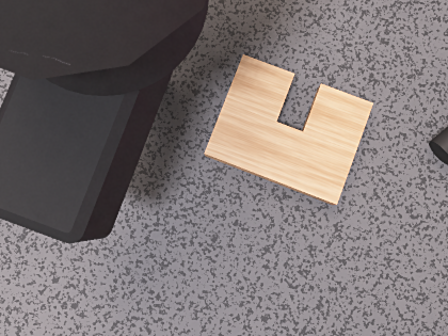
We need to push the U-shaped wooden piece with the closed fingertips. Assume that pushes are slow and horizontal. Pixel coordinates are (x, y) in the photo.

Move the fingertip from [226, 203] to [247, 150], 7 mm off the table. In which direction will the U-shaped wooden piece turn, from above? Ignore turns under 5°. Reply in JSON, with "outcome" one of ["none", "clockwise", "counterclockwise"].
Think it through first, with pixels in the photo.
In the photo, it goes mostly up.
The center of mass is at [286, 132].
The push's line passes left of the center of mass.
Pushing up, left of the center of mass, turns it clockwise.
Answer: {"outcome": "clockwise"}
